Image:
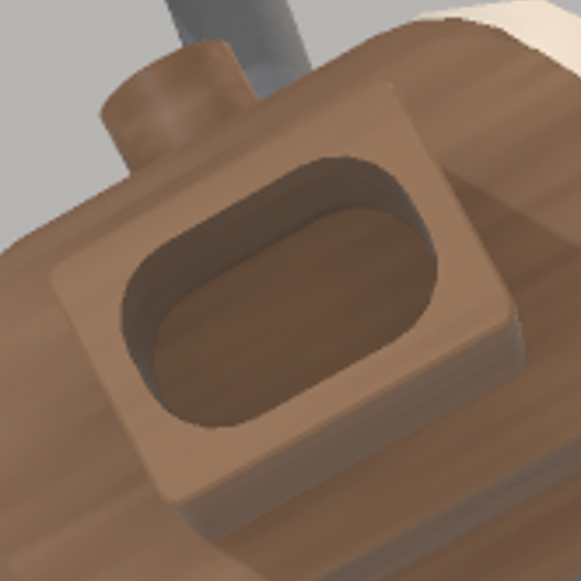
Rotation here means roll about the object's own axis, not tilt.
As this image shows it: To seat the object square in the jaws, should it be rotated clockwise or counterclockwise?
Clockwise
